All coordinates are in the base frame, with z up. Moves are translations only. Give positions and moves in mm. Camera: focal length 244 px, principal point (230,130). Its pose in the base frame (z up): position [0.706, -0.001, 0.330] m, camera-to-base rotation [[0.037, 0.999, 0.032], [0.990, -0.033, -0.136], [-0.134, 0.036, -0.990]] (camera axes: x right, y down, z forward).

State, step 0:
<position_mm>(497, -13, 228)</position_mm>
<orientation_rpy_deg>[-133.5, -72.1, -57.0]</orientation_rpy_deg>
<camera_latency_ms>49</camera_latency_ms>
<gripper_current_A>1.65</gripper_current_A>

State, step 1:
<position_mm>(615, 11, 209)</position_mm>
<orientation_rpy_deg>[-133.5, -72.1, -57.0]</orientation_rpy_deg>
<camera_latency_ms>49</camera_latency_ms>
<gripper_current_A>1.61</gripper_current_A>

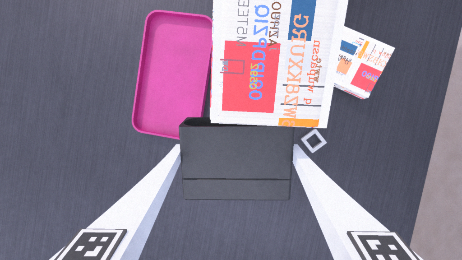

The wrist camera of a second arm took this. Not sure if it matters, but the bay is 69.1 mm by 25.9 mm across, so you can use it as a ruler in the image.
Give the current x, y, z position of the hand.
(615, 11, 209)
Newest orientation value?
[-133.5, -72.1, -57.0]
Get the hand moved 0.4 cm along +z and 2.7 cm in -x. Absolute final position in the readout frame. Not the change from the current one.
(588, 11, 213)
